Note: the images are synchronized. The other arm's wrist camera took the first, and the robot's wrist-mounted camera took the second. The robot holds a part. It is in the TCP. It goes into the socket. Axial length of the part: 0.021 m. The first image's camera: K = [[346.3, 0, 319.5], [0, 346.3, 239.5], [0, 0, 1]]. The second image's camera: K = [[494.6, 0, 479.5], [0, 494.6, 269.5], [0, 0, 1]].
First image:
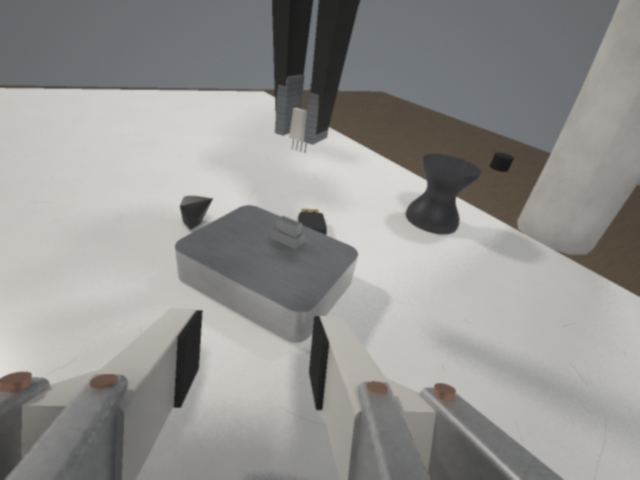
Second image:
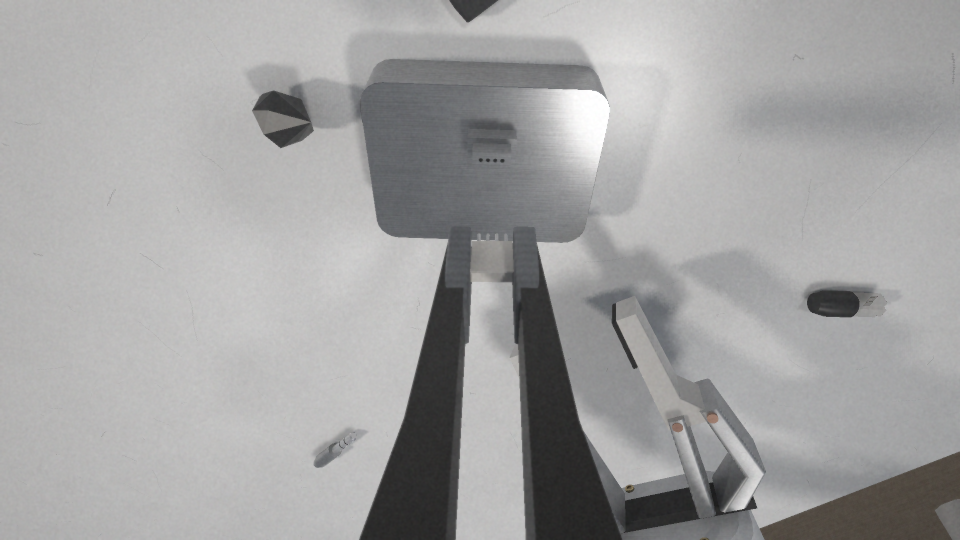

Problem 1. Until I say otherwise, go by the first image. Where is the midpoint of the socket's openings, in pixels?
(289, 221)
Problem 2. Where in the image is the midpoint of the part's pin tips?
(298, 151)
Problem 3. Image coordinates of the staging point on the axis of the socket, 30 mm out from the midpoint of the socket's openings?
(294, 173)
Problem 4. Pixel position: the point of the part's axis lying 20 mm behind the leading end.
(304, 111)
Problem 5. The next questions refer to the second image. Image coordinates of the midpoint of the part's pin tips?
(492, 234)
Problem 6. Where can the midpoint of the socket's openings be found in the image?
(491, 160)
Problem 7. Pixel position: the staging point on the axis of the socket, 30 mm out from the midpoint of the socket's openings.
(491, 211)
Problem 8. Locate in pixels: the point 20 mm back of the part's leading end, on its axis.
(491, 276)
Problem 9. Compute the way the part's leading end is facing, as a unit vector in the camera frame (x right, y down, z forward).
[0.03, -0.59, 0.81]
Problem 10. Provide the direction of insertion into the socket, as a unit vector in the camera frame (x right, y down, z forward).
[0.02, -0.68, 0.73]
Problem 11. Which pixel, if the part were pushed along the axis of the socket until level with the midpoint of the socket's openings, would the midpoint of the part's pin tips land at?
(492, 158)
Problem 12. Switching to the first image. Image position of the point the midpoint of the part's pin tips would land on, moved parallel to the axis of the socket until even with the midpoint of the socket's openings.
(290, 221)
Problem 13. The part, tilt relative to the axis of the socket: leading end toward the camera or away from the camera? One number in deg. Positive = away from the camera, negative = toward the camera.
-6
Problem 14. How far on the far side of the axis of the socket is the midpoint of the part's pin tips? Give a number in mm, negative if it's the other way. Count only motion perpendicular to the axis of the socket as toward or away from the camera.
0.5
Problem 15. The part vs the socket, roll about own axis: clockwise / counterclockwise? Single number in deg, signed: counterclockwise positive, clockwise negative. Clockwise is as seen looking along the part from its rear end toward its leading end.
2
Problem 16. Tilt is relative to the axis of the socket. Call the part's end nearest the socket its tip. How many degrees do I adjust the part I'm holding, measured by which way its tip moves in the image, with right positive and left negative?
3°
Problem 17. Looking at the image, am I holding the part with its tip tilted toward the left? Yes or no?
Yes
